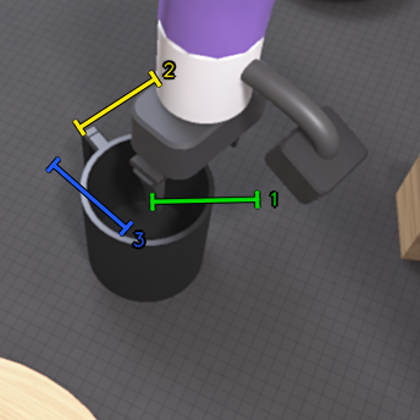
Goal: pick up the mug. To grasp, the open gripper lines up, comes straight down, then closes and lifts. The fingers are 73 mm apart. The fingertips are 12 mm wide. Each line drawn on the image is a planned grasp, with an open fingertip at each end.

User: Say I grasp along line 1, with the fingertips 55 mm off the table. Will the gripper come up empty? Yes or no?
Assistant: No
